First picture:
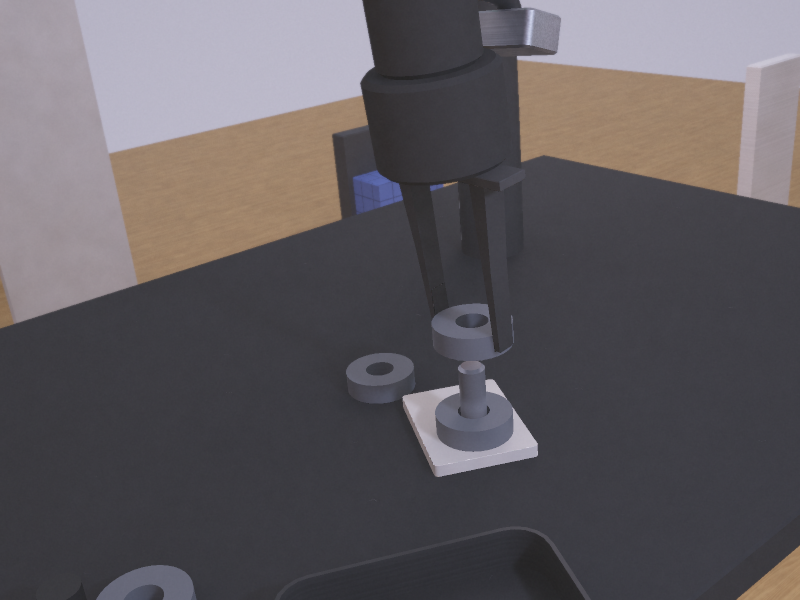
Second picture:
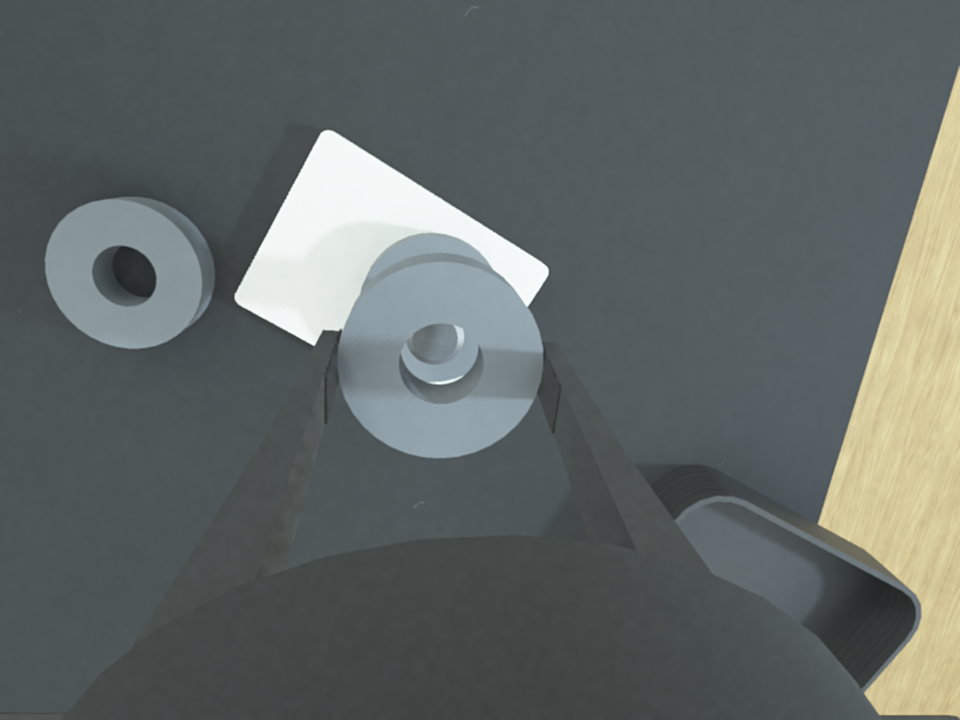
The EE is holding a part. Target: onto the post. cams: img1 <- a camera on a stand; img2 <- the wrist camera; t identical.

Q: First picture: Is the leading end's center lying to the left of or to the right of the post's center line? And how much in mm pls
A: Right, 2 mm
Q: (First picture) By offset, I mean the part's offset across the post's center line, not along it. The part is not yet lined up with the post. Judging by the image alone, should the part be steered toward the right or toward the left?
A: Toward the left
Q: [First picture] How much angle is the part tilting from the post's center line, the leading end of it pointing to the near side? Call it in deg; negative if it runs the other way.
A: 0.0
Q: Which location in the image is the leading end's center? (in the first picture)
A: (473, 342)
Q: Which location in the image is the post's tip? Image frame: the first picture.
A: (471, 365)
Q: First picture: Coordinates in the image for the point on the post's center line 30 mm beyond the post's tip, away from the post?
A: (468, 325)
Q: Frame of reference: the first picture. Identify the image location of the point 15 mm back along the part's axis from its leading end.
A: (472, 322)
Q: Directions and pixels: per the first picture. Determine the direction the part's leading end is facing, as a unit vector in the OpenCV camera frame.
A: [0.08, 0.91, 0.41]
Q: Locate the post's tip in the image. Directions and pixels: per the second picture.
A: (435, 338)
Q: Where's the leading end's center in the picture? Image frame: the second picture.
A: (439, 347)
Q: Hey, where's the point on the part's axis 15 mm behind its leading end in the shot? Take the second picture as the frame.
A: (441, 363)
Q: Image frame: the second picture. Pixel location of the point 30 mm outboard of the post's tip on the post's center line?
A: (437, 369)
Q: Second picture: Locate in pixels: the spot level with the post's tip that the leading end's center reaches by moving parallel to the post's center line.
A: (437, 331)
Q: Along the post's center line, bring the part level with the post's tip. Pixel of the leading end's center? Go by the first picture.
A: (474, 364)
